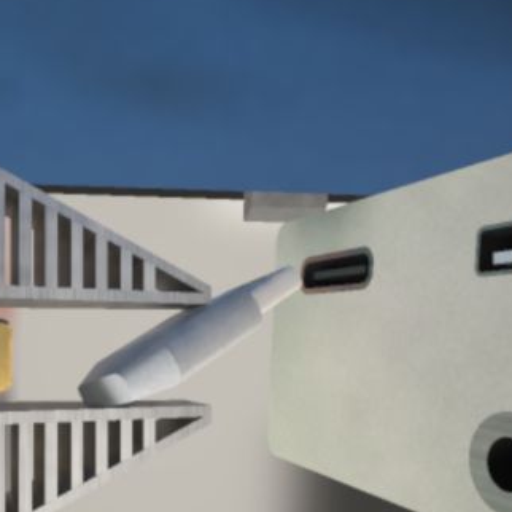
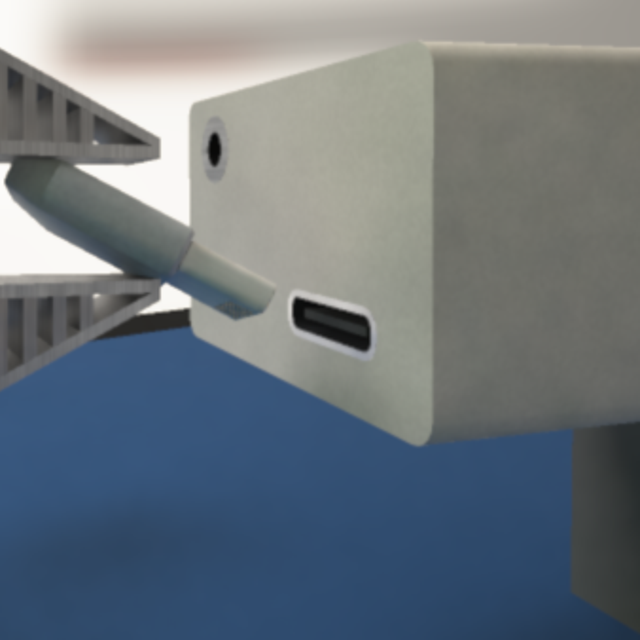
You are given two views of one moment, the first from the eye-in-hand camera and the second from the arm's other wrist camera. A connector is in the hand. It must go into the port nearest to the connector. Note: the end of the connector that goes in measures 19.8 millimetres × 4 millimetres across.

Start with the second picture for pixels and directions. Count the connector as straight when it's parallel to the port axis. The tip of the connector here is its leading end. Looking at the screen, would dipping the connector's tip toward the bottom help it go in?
No
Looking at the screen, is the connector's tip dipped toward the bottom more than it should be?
Yes
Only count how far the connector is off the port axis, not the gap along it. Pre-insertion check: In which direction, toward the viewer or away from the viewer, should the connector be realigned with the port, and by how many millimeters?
Away from the viewer, 3.6 mm
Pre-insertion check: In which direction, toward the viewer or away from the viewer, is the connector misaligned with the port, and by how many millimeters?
Toward the viewer, 3.6 mm
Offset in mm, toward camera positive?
3.6 mm
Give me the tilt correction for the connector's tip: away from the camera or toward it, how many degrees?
Away from the camera, 14.9°
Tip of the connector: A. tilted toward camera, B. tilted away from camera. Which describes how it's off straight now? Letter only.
A
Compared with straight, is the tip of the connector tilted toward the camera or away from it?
The tip is tilted 14.9° toward the camera.
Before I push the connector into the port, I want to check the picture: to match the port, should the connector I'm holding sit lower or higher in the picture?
lower
